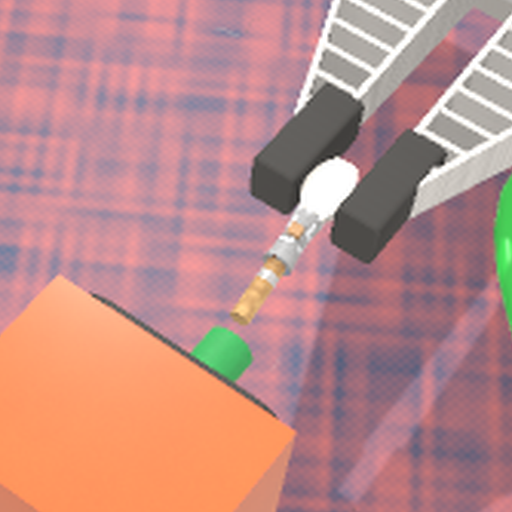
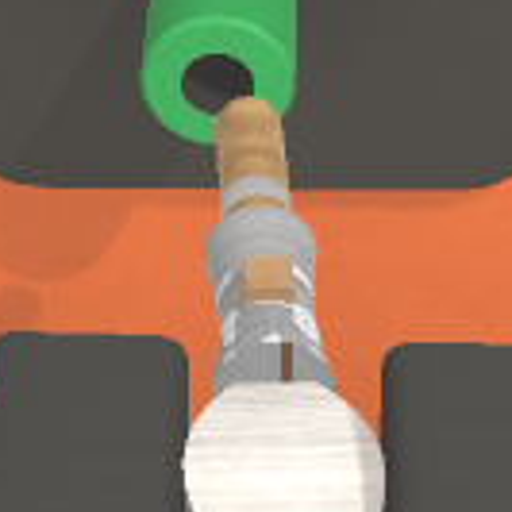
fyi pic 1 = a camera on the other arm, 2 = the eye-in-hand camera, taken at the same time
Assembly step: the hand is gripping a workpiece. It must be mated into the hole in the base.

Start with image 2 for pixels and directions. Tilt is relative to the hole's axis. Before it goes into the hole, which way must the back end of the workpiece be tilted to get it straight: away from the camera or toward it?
The back end must be tilted 4° away from the camera.
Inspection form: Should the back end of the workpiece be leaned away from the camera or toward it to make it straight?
The back end should be leaned 4° away from the camera.
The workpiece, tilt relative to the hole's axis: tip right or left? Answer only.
Left
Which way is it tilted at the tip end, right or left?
left
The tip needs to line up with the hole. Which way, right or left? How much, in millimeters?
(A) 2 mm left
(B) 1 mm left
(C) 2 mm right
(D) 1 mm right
A
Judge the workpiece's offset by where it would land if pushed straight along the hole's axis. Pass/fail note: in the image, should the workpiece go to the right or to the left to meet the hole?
To the left
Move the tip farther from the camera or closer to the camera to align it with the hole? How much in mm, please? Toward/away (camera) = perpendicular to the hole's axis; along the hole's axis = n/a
1 mm farther
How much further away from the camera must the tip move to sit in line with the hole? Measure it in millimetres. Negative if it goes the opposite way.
1
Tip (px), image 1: (239,318)
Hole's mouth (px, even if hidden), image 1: (232,345)
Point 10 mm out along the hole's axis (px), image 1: (260,312)
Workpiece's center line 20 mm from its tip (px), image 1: (288,247)
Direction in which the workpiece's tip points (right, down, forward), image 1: [-0.53, 0.79, -0.30]
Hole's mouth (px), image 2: (217,84)
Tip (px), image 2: (248,124)
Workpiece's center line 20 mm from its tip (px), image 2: (265,301)
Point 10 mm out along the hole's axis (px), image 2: (212,170)
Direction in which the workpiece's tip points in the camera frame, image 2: [-0.02, -0.38, 0.93]
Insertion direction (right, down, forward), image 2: [0.05, -0.44, 0.90]
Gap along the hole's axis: 6 mm
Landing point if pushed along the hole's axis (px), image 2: (250,77)
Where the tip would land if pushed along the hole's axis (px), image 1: (223,337)
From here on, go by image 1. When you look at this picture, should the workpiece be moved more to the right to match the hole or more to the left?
right
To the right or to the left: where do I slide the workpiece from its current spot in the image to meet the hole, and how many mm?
To the right, 2 mm
